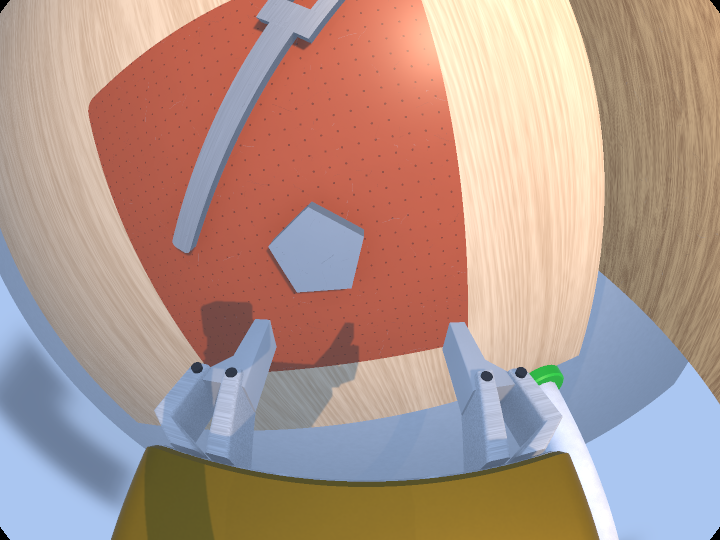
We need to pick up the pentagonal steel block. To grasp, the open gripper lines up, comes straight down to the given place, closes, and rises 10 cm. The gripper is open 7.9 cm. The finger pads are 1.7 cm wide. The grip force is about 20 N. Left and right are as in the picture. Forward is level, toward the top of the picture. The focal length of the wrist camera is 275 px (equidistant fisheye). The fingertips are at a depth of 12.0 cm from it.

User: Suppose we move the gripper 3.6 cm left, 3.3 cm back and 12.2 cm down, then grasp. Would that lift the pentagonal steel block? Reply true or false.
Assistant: true
